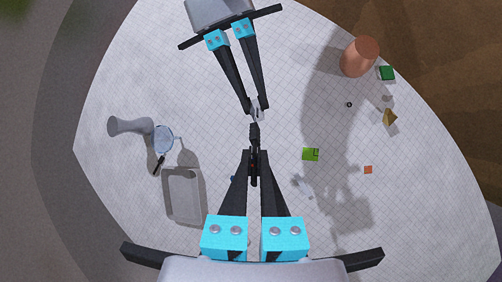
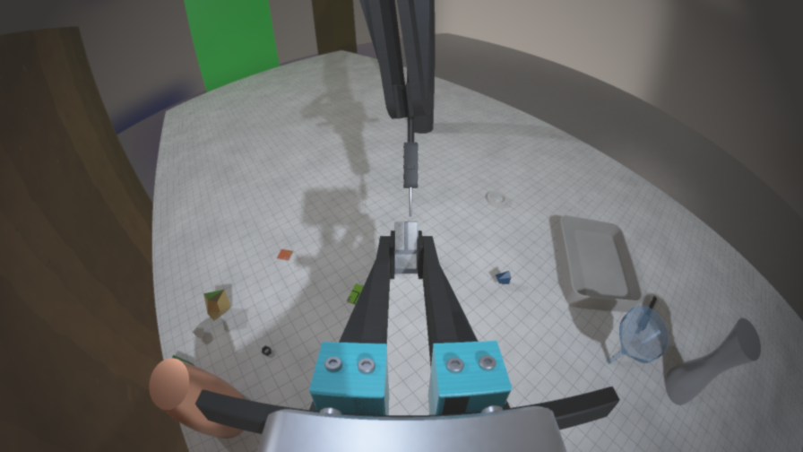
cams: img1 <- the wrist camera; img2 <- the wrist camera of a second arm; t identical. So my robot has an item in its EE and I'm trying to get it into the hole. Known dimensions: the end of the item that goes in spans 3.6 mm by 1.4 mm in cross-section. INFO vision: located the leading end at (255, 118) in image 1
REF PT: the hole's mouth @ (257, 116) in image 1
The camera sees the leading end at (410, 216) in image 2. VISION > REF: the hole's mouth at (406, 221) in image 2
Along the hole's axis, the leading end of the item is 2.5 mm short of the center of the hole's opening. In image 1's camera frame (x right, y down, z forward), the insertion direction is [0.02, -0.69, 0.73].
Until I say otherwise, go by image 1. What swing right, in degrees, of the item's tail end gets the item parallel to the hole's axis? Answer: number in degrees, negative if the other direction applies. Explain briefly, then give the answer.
Leading end at (255, 118)
50 mm back along its center line: (254, 157)
If it were straight, that would be at (254, 156)
The difference has a component of 0.3 px left
At about 1.3 px/mm, that's 0.3 / 1.3 = 0.2 mm
Its tail end leans asin(0.2 / 50) = 0° that way
=> 0
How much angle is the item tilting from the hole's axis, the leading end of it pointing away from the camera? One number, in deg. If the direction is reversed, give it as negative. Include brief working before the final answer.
Leading end at (255, 118)
50 mm back along its center line: (254, 157)
If it were straight, that would be at (254, 156)
The difference has a component of 0.3 px away from the camera
At about 0.86 px/mm, that's 0.3 / 0.86 = 0.3 mm
Its tail end leans asin(0.3 / 50) = 0° that way
=> 0
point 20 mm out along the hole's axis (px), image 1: (257, 129)
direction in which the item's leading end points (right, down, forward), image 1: [0.03, -0.69, 0.72]
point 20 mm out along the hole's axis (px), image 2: (406, 179)
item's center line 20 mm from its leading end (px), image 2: (410, 174)
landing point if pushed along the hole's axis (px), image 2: (410, 221)
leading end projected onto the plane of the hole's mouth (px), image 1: (255, 116)
